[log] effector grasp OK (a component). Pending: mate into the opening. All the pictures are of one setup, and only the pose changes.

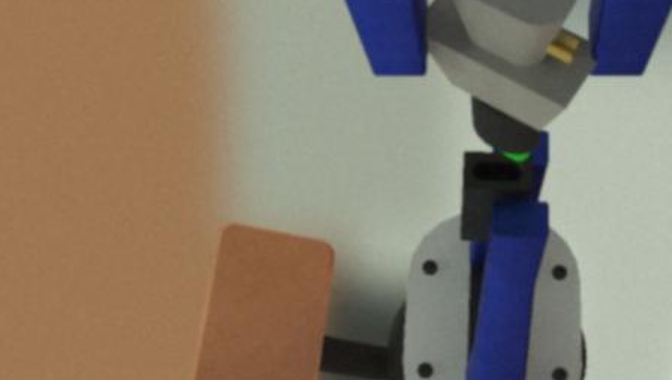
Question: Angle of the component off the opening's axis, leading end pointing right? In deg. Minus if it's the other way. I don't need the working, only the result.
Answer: 4
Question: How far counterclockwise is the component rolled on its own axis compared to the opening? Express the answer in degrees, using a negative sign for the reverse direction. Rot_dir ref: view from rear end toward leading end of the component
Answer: -31
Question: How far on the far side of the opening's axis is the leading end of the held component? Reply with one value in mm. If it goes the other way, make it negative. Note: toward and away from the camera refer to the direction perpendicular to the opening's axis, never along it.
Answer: -2
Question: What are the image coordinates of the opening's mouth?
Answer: (497,170)
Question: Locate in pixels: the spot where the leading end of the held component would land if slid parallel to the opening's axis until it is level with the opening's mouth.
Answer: (501,178)

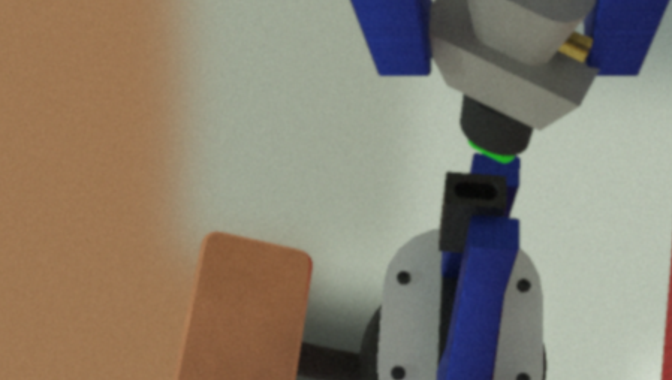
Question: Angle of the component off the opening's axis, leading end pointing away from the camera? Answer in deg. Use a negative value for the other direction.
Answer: 0
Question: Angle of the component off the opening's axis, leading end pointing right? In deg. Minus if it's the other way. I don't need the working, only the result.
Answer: 0
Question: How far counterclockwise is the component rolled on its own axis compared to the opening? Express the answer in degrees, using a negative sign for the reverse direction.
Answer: -25
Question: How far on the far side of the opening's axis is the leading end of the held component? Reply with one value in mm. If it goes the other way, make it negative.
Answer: -8
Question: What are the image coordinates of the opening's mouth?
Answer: (475,189)
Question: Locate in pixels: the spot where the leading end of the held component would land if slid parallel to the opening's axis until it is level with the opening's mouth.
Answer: (474,224)
